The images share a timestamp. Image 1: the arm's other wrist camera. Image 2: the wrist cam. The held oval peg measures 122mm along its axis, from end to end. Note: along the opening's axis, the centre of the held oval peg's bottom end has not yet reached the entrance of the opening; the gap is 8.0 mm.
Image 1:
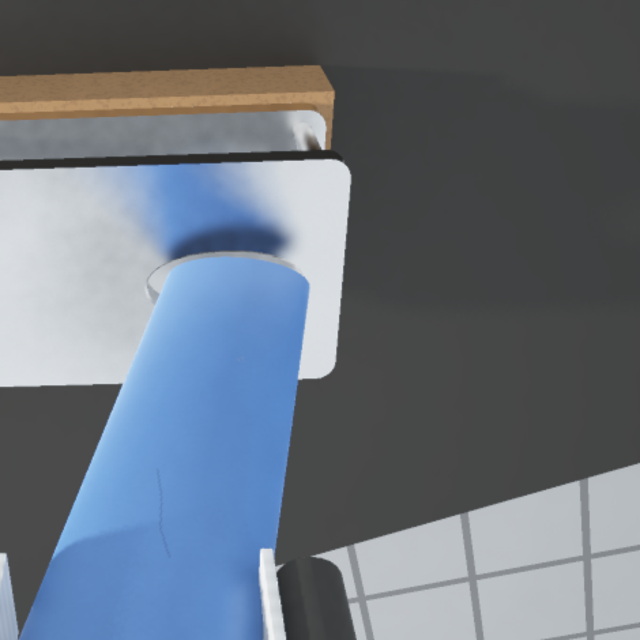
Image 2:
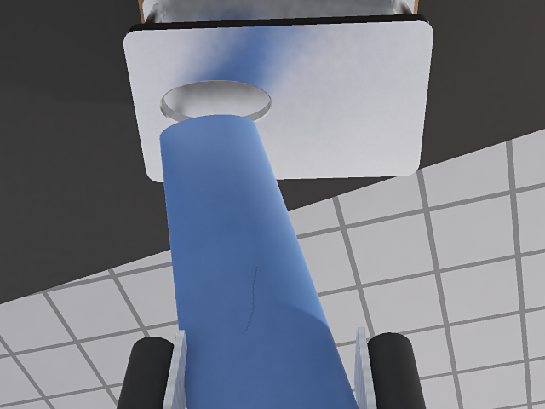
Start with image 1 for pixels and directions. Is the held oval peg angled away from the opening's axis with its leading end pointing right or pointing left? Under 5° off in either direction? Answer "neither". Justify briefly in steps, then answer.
Leading end at (238, 281)
50 mm back along its center line: (202, 412)
If it were straight, that would be at (260, 414)
The difference has a component of 57.3 px left
At about 5.82 px/mm, that's 57.3 / 5.82 = 9.8 mm
Its tail end leans asin(9.8 / 50) = 11° that way, so its leading end points right
Answer: right
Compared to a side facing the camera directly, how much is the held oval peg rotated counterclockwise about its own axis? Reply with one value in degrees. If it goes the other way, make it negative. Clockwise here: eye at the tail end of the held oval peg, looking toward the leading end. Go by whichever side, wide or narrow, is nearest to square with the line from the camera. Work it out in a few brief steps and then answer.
Across its leading end, its midline runs from (172, 277) to (305, 286)
Square to the camera, that would run from (173, 264) to (302, 298)
So it's rolled about 12° counterclockwise
Answer: +12
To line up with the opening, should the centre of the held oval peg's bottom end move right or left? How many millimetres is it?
left, 2.9 mm
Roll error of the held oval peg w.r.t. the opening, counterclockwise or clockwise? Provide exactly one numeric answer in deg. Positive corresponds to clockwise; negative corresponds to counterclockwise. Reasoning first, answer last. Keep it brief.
Across its leading end, its midline runs from (172, 277) to (305, 286)
Matched to the opening, that would run from (172, 277) to (305, 285)
So it's rolled about 0°
Answer: 0
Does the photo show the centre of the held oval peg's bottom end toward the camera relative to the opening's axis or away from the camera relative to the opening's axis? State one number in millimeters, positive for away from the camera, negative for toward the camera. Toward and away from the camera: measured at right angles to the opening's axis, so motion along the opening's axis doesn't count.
-4.7
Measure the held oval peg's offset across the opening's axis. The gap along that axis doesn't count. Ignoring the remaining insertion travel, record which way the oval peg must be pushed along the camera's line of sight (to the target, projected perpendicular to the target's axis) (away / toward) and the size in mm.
Away, 4.7 mm
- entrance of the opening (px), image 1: (225, 286)
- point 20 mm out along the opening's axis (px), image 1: (231, 330)
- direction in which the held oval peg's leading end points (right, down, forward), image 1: [0.21, -0.53, 0.82]
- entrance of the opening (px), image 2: (215, 105)
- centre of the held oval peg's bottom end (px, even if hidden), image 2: (208, 131)
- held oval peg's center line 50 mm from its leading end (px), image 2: (229, 225)
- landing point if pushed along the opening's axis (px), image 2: (210, 119)
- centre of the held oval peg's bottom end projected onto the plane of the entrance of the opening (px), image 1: (235, 265)
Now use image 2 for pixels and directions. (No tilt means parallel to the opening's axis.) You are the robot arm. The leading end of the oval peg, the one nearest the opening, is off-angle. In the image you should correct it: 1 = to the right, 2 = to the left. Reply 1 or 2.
1
